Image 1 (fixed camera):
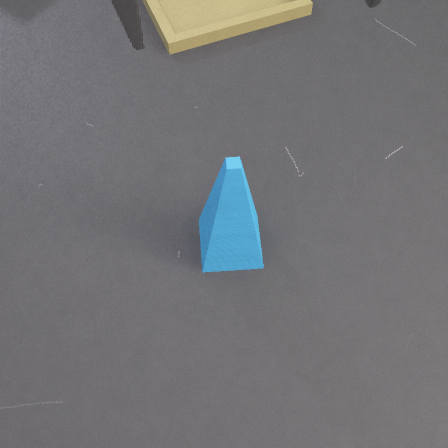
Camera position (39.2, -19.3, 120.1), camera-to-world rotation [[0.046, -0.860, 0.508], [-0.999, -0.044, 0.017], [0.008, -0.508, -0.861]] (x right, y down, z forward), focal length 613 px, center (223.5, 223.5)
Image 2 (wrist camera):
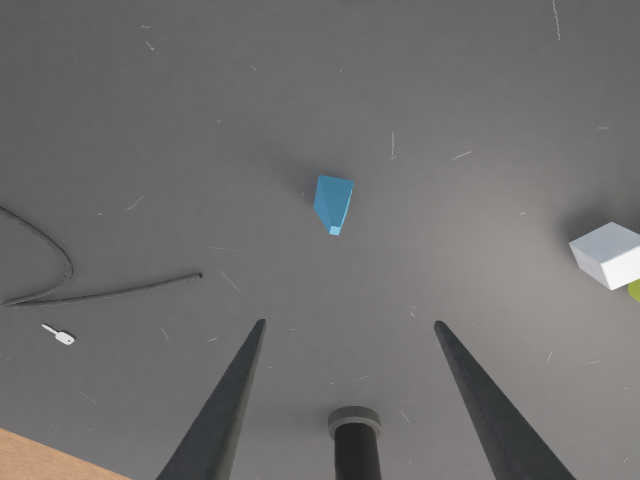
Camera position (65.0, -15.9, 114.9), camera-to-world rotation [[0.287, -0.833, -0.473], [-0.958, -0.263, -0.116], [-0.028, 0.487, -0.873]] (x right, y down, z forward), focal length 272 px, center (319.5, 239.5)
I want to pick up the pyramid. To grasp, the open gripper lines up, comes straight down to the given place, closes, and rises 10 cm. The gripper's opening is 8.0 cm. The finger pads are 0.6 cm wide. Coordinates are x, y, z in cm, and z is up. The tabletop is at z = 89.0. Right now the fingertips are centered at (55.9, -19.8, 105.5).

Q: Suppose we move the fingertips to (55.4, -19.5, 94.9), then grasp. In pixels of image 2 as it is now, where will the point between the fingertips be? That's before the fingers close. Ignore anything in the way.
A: (334, 229)

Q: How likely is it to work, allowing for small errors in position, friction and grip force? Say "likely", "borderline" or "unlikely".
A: unlikely

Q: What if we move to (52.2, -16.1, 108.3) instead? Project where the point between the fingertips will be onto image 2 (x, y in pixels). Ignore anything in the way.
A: (243, 410)

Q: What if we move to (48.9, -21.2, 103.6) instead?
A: (331, 378)

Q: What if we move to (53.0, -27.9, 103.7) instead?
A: (453, 363)

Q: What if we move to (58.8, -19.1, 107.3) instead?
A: (359, 302)
